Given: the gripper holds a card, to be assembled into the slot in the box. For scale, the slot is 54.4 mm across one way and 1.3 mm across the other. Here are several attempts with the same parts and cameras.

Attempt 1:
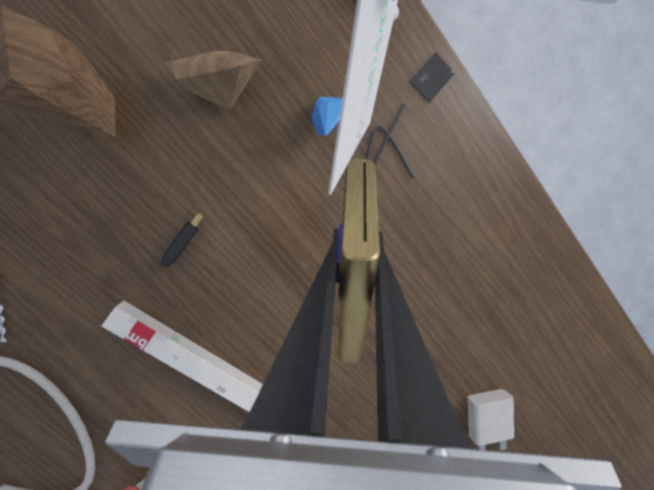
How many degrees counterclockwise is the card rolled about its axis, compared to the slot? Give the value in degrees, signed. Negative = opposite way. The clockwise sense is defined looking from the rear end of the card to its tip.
-15
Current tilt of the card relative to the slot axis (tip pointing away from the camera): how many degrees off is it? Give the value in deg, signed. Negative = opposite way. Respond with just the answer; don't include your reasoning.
7
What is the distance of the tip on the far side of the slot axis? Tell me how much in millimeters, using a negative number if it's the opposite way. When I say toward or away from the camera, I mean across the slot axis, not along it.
13
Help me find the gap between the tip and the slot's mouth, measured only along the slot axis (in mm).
11

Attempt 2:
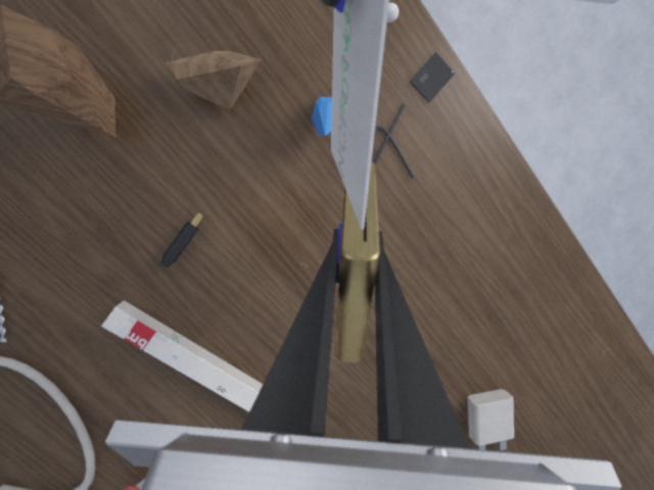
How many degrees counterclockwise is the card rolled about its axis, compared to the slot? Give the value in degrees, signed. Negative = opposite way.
14
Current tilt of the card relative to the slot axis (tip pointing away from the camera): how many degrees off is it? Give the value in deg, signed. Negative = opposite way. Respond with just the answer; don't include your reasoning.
0
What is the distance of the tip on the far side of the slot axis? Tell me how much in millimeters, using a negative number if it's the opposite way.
-4
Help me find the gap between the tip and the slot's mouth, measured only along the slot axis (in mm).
8

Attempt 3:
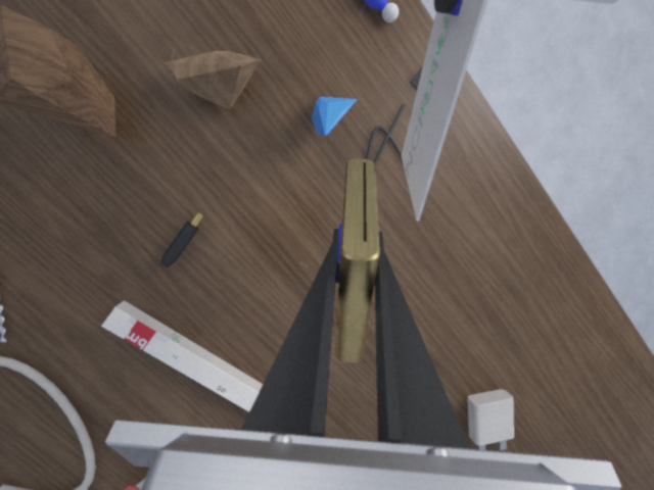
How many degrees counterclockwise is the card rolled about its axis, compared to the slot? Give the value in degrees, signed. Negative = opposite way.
0
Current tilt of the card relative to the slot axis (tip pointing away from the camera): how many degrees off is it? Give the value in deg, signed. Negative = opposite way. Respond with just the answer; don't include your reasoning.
-7
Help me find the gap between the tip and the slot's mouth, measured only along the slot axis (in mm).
7
